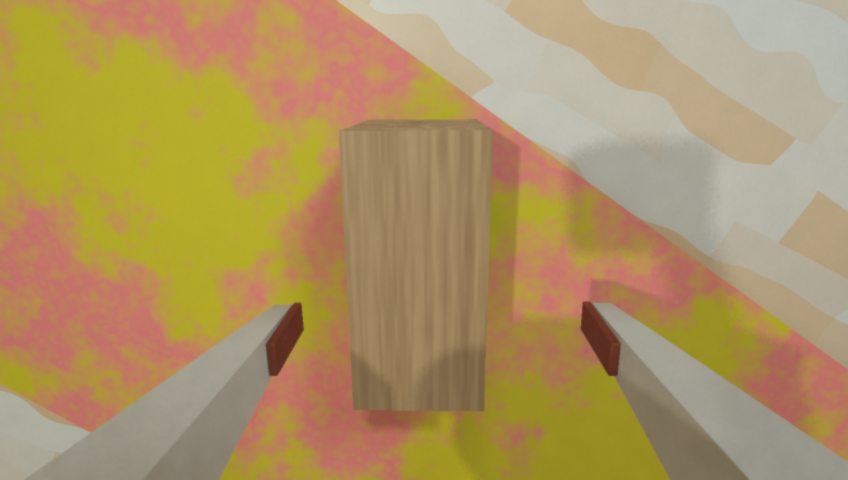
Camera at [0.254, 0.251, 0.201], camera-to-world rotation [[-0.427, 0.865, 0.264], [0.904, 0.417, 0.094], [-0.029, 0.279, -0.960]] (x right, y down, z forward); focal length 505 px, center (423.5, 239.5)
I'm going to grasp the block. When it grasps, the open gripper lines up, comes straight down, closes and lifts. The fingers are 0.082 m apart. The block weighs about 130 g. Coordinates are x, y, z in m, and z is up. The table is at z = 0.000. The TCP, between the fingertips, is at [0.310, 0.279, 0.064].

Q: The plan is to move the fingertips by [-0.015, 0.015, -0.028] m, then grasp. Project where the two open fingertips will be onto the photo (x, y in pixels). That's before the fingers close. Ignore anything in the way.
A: [380, 263] and [620, 261]

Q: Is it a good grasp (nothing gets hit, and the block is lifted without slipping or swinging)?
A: No.

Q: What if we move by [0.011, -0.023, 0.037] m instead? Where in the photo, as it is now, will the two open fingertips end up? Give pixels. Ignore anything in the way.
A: [149, 382] and [509, 383]

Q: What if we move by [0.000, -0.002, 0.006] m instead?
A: [290, 321] and [579, 321]

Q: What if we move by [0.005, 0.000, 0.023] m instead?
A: [273, 369] and [595, 369]

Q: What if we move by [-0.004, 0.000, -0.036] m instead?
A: [333, 264] and [559, 262]

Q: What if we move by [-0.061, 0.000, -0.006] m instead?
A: [388, 124] and [690, 120]

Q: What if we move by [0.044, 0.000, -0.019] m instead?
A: [271, 395] and [502, 395]

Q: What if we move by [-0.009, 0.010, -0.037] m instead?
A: [362, 263] and [588, 261]
